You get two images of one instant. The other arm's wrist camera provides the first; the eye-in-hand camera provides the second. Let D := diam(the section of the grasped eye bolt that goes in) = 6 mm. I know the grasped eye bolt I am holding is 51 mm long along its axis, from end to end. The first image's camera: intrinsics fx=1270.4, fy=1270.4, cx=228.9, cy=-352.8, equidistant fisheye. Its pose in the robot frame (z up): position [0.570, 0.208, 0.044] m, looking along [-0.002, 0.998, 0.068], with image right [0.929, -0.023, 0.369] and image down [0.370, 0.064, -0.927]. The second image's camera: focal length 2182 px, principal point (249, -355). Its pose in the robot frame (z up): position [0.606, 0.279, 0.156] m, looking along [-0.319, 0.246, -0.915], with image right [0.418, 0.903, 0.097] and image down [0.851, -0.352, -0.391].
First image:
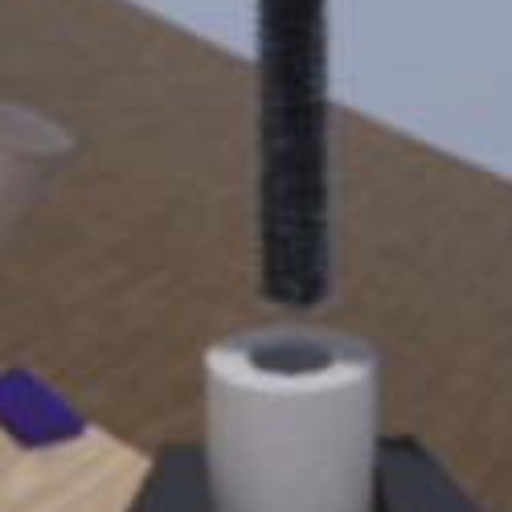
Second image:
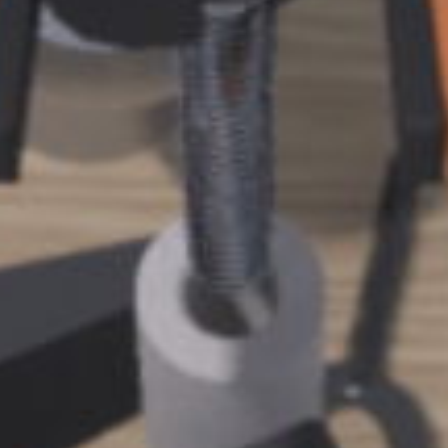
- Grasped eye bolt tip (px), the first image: (292, 298)
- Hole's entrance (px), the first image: (291, 356)
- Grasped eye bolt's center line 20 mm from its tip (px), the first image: (292, 52)
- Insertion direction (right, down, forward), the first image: [0.01, 0.99, -0.14]
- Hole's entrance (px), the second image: (231, 290)
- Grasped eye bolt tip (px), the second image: (229, 252)
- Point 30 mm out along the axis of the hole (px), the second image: (228, 37)
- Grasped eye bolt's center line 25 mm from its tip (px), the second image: (225, 37)
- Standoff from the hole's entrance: 5.1 mm
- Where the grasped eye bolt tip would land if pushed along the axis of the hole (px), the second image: (230, 290)
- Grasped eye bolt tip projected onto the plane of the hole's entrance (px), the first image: (291, 357)
